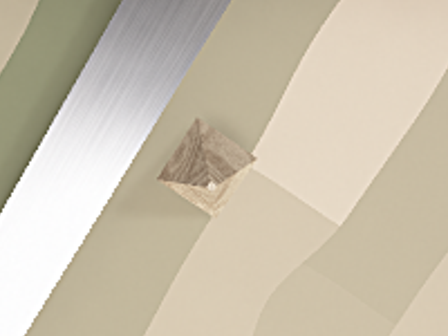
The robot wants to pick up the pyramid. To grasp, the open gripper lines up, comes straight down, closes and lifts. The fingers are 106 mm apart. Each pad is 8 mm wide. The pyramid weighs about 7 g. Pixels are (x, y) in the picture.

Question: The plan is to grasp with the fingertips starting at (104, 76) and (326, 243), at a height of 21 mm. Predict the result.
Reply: It's held firmly, and lifts cleanly.
